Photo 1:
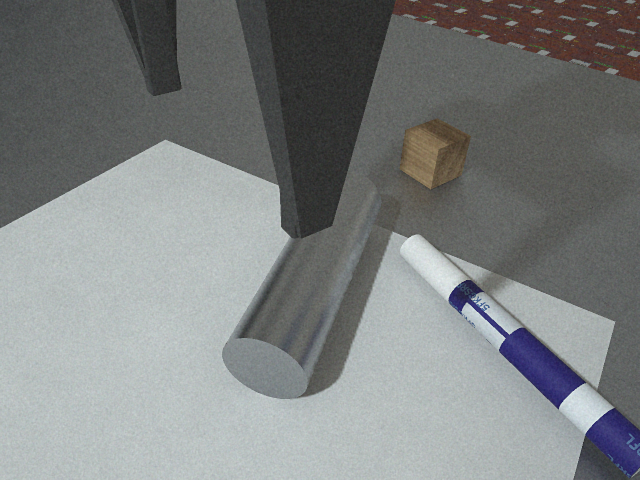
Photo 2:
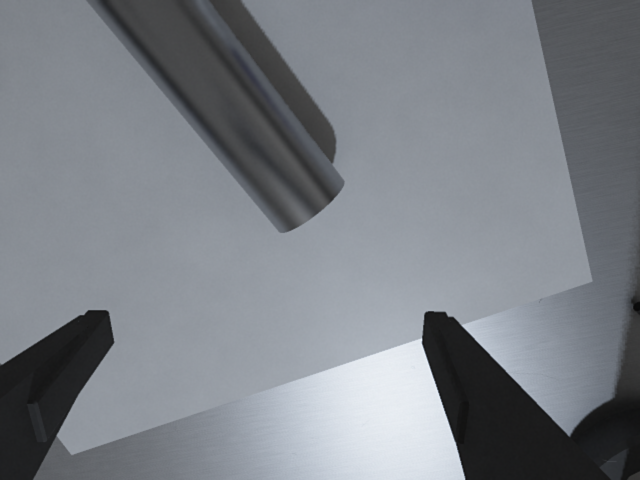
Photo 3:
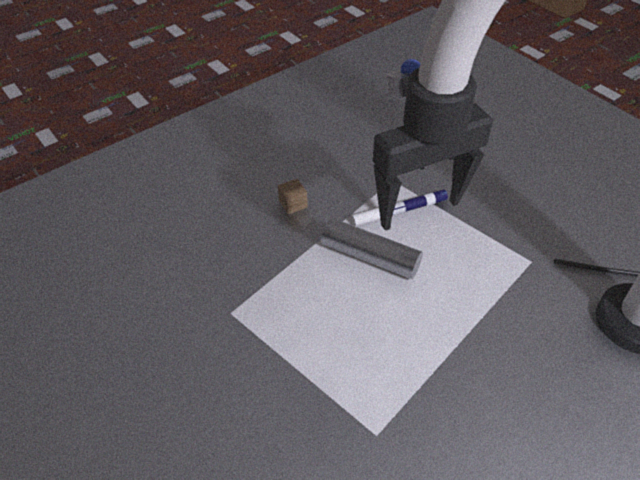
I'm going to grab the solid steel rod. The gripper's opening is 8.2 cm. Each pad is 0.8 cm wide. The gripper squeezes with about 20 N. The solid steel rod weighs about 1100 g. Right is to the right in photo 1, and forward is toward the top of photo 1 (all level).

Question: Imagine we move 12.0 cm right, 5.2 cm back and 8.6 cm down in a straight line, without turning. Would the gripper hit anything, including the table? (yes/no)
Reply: no
